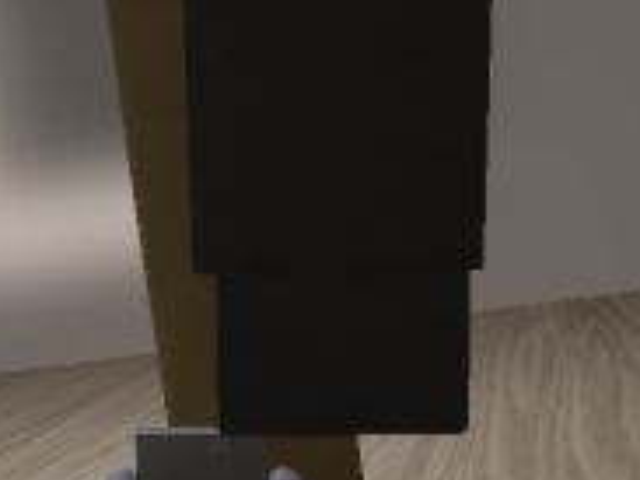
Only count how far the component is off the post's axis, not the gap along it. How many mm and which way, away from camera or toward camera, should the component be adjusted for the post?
2.7 mm toward the camera.
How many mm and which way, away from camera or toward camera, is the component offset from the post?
2.7 mm away from the camera.
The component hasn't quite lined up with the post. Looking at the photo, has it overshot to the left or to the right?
It has overshot to the right.
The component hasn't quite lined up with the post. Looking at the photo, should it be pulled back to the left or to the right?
It should be pulled back to the left.
